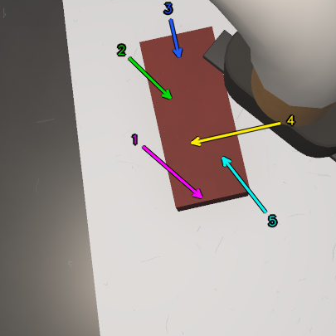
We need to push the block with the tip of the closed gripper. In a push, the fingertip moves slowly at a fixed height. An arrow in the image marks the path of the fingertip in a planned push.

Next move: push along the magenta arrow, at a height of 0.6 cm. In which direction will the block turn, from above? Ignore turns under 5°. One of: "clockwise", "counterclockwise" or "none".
counterclockwise
